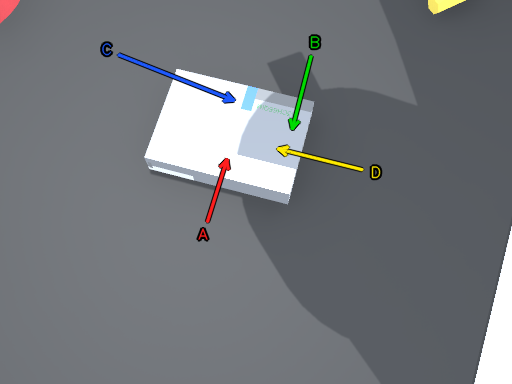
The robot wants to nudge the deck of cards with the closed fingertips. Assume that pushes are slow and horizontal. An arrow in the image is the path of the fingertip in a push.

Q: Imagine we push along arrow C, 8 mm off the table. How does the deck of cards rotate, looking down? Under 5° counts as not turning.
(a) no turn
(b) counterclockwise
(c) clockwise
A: c
